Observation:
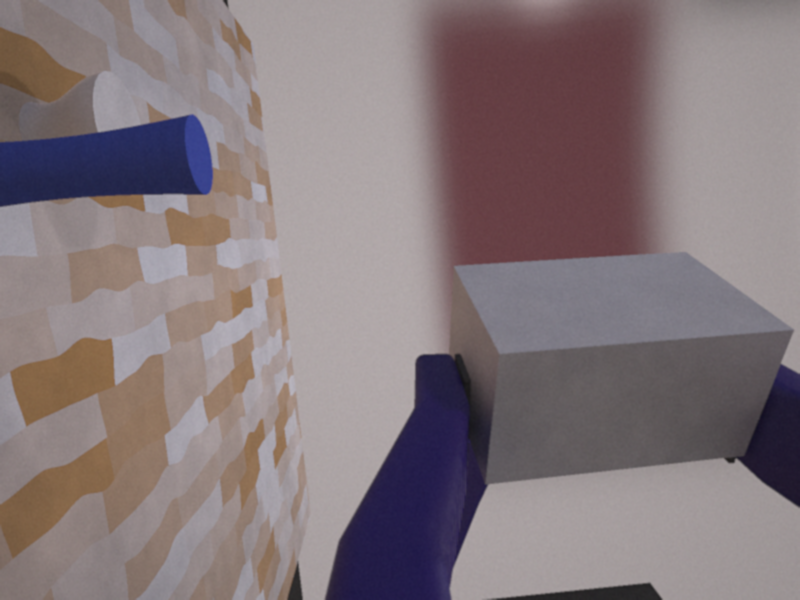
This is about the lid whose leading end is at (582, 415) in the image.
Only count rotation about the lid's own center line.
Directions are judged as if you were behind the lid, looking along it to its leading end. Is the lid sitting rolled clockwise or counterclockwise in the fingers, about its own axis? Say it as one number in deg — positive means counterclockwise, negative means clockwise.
5

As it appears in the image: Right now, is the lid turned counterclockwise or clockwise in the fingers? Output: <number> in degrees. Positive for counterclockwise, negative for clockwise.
5

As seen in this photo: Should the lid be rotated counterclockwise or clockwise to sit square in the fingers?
Clockwise

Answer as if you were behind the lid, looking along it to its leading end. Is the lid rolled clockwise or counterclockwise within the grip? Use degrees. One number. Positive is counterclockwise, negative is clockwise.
5
